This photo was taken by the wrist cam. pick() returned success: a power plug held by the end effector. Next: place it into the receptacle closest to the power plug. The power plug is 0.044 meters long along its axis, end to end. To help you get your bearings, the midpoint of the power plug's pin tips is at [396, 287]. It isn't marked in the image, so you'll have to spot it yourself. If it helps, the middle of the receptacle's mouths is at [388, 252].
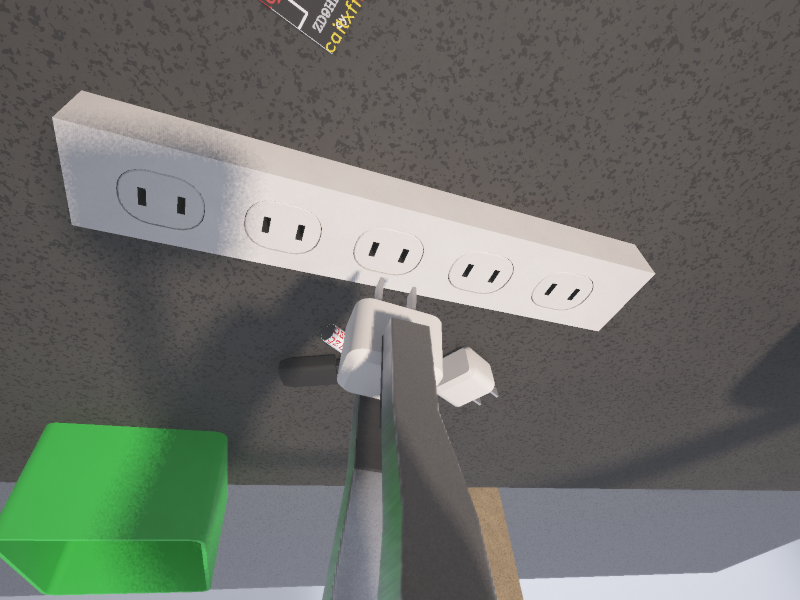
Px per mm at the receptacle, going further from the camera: 1.9
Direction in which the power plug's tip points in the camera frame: [0.05, -0.70, 0.71]
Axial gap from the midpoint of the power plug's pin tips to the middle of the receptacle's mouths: 20 mm
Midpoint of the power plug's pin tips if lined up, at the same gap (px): [391, 287]
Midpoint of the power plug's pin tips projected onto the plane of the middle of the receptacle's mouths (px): [392, 252]

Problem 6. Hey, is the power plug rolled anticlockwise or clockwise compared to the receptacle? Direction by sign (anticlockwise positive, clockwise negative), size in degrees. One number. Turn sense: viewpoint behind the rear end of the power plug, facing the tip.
0

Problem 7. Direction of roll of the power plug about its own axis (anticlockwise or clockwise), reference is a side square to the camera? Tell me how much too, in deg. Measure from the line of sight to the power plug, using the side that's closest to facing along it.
16 degrees clockwise

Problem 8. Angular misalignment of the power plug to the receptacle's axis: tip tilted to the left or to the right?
Right

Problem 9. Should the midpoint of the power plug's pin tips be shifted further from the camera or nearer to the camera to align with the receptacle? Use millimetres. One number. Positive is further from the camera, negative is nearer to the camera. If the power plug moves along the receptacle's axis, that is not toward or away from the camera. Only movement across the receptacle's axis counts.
0
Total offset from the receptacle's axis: 2 mm
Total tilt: 7 degrees
